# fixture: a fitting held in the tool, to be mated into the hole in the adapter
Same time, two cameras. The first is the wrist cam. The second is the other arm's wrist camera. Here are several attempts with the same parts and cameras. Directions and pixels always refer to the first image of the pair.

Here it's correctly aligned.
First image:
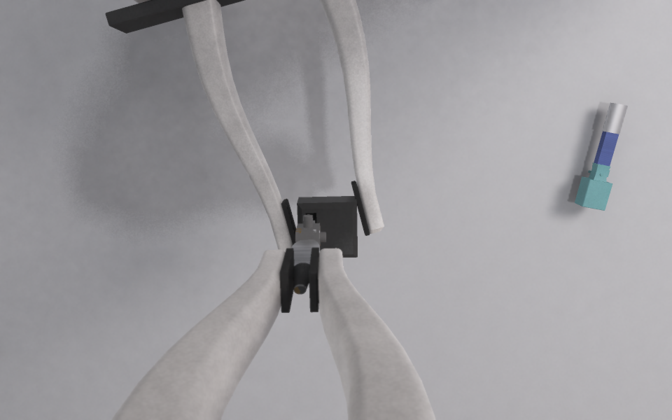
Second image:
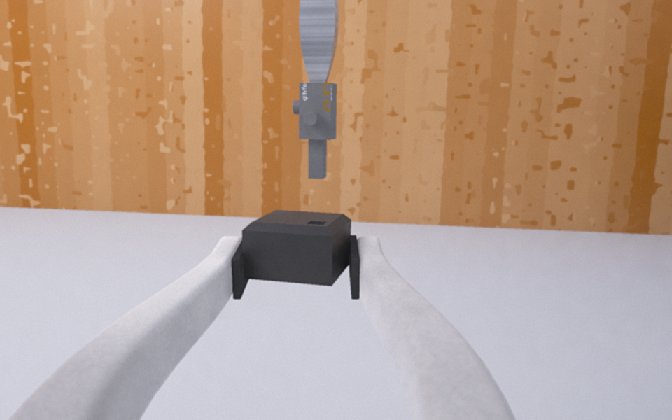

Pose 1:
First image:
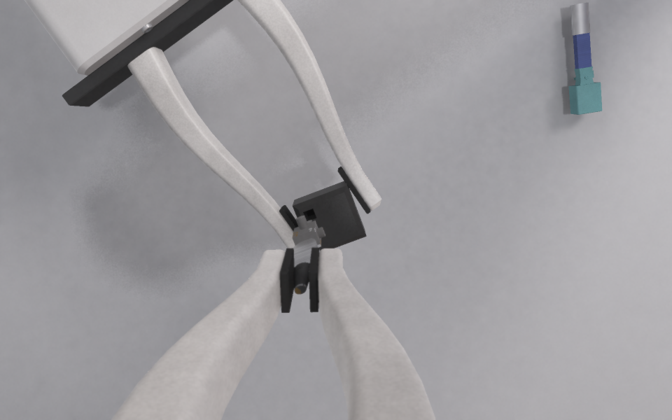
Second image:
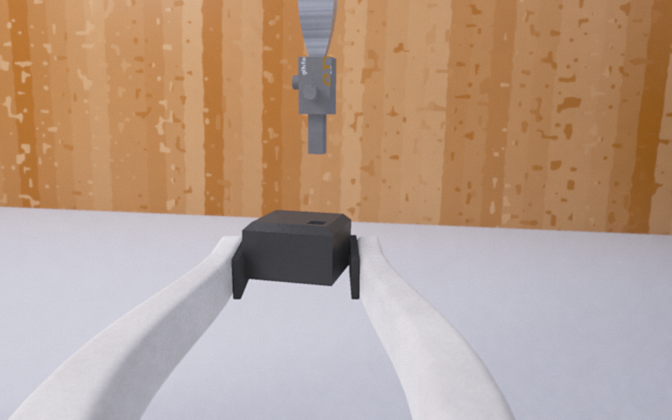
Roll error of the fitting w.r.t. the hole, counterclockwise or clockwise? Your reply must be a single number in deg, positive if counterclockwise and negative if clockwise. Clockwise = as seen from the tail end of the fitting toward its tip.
0
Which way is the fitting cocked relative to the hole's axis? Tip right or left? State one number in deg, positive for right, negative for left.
0
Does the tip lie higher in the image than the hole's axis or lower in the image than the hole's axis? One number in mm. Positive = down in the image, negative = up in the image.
0.1
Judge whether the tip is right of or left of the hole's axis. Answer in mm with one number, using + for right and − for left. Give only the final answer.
0.2
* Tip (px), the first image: [308, 225]
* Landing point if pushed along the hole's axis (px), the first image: [310, 215]

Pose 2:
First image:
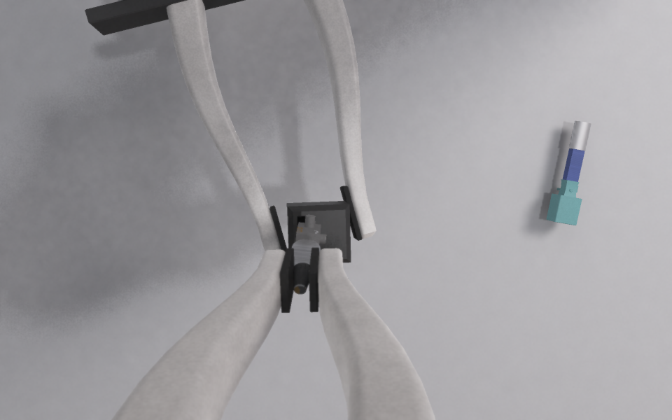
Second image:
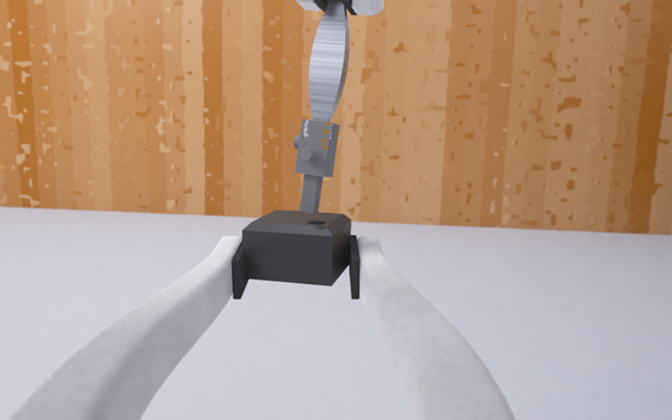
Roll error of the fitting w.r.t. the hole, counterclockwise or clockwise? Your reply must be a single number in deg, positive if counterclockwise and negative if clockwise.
-7
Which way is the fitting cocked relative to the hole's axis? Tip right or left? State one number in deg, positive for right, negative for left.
6
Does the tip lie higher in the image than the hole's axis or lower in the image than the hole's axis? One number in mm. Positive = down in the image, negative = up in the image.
1.3
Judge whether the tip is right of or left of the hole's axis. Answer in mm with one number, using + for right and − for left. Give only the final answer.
2.9
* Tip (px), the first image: [310, 225]
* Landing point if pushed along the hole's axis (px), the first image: [309, 224]
